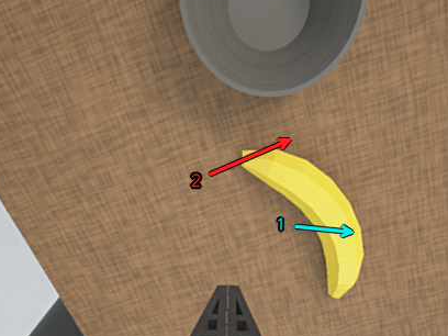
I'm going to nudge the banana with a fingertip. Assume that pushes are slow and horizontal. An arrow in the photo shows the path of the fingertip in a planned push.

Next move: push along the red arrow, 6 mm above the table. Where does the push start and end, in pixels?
From (210, 174) to (288, 140)

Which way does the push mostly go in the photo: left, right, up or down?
right

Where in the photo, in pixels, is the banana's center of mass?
(321, 218)

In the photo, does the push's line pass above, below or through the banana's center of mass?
Above it

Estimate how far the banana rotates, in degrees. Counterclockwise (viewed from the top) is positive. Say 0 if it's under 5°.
-22
